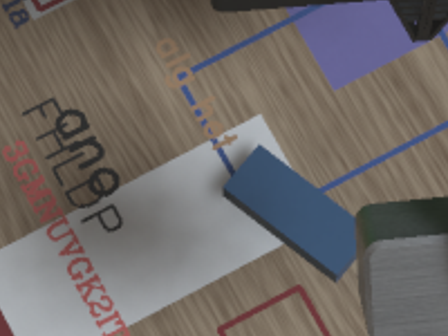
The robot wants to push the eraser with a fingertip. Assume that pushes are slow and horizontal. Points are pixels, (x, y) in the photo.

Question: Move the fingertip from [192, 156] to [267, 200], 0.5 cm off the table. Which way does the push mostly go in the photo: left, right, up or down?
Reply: right

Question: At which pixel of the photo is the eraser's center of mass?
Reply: [297, 213]

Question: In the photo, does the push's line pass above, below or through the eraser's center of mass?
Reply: Through it

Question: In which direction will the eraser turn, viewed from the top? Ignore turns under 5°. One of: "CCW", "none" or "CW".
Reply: none
